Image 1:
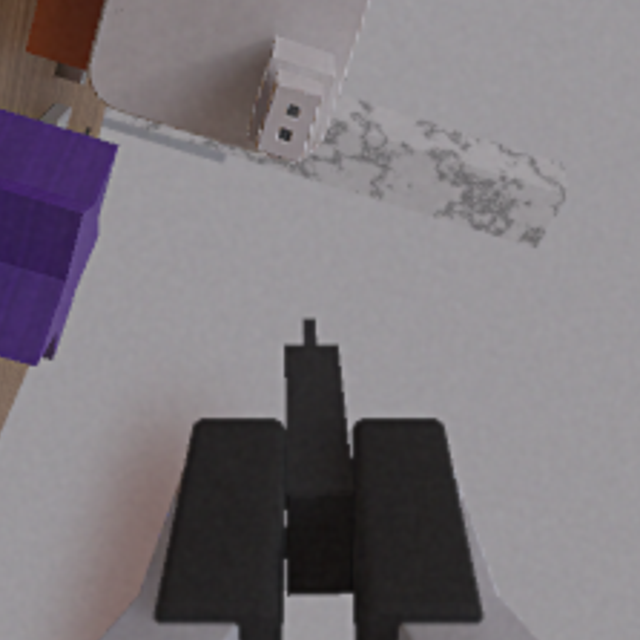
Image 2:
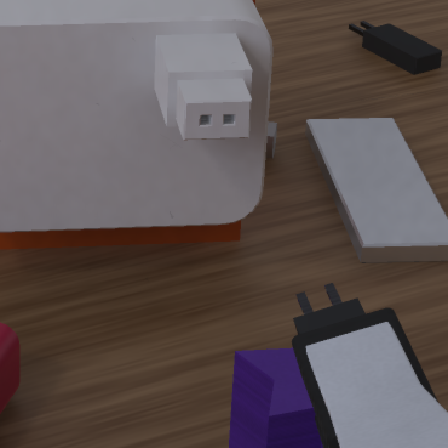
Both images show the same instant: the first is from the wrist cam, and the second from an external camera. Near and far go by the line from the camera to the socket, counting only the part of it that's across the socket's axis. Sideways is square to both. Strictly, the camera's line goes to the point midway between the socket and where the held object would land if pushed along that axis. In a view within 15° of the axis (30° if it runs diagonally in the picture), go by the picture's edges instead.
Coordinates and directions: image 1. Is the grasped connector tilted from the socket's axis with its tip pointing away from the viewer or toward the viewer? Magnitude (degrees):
1° toward

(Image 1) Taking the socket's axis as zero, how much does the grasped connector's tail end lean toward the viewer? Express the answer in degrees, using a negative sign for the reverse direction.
-1

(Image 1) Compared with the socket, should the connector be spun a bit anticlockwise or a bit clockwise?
clockwise

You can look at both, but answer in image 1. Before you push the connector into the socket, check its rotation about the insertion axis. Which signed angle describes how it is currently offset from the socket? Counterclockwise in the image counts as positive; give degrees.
+18°

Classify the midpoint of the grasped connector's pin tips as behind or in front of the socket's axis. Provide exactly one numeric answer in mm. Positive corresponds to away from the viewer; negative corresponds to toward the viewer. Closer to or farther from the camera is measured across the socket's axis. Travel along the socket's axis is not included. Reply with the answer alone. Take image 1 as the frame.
4.5

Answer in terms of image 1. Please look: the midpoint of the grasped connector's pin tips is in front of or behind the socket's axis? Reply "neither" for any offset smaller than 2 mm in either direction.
Behind

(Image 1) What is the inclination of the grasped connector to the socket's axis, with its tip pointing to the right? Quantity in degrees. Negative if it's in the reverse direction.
-2

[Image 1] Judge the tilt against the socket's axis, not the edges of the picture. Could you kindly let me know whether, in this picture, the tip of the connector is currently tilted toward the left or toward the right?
The tip is tilted toward the left.

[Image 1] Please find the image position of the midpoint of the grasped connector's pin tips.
[309, 343]

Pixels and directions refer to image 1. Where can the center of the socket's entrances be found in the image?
[288, 123]

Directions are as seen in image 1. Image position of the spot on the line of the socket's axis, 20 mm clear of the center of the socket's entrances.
[285, 157]

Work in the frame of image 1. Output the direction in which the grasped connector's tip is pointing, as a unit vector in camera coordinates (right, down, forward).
[-0.04, -0.28, 0.96]

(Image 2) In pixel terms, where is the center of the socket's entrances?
[217, 120]

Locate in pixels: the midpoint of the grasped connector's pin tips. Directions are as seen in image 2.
[315, 291]

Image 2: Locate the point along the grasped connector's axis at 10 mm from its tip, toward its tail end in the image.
[329, 323]

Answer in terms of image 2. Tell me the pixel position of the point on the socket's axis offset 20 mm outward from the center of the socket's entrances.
[234, 165]

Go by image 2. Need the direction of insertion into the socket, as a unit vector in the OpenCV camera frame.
[-0.06, -0.42, 0.91]

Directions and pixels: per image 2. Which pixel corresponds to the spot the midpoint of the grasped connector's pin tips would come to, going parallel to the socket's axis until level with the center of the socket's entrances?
[233, 95]

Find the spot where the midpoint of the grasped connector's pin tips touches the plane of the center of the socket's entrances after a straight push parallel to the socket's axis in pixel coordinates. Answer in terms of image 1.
[312, 147]

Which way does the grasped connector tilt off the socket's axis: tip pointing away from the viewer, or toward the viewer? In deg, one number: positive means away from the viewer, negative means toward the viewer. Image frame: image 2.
2

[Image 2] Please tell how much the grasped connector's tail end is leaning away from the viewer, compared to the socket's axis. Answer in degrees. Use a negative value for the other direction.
-2
